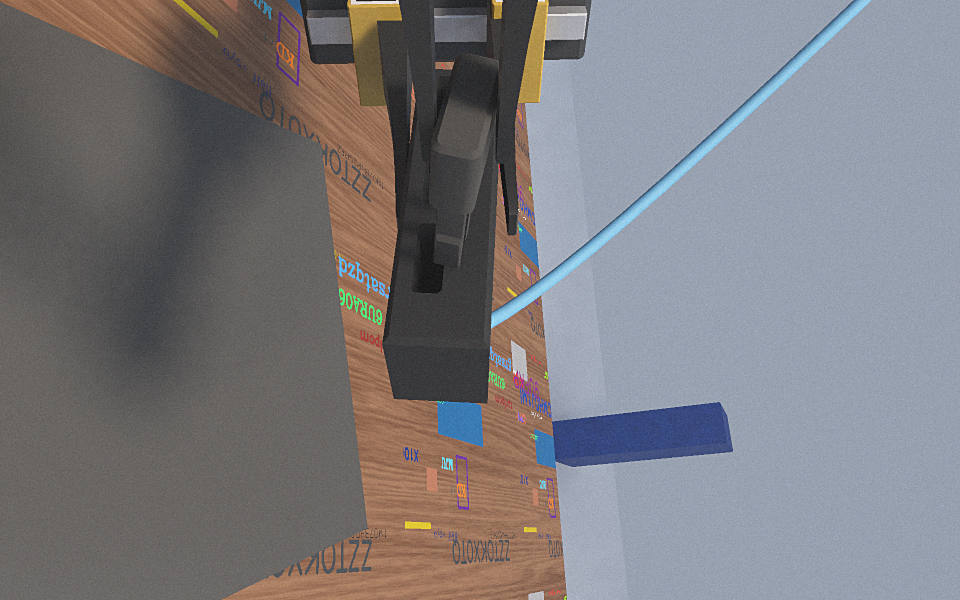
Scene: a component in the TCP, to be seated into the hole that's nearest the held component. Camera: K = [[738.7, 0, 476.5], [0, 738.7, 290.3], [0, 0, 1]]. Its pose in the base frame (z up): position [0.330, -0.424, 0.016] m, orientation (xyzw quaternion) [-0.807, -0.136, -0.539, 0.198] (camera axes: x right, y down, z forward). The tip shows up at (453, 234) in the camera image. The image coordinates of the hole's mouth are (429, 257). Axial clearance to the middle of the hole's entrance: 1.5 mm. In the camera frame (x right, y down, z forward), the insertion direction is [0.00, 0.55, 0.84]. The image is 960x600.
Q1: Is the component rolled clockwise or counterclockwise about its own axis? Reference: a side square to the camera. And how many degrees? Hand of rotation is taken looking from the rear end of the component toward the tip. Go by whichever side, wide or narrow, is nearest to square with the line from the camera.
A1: 7° clockwise
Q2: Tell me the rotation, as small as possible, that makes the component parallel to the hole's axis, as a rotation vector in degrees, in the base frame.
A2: [-3, -5, -7]
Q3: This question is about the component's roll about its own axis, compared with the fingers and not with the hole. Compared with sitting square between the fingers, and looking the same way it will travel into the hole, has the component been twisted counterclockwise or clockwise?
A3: clockwise
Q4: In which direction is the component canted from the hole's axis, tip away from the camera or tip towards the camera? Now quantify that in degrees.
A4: 8° away
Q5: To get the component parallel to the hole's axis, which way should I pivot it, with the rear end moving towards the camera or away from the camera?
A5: Away
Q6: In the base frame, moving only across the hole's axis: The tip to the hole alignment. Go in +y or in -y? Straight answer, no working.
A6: -y
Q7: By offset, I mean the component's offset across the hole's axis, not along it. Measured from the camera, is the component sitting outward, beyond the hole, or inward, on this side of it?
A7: Outward
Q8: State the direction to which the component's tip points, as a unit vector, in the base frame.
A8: [0.89, 0.05, -0.46]
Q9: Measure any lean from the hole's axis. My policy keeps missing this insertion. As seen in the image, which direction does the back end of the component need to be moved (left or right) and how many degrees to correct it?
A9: Left, 4 degrees
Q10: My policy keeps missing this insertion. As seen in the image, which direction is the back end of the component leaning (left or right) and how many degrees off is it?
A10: Right, 4 degrees
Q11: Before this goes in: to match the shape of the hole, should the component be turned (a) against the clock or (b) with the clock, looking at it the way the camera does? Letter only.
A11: a
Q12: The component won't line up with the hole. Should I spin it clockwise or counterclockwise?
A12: Spin it 9° counterclockwise.
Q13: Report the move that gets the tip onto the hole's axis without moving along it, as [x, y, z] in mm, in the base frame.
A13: [-2.5, -5.3, -4.8]
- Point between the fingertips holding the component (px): (466, 148)
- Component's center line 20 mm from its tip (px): (459, 185)
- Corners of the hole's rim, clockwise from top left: (418, 222), (447, 224), (441, 293), (410, 292)
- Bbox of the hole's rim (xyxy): [410, 222, 447, 293]
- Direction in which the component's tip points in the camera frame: [-0.08, 0.42, 0.90]
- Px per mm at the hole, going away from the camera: 3.6
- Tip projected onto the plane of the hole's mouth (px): (454, 238)
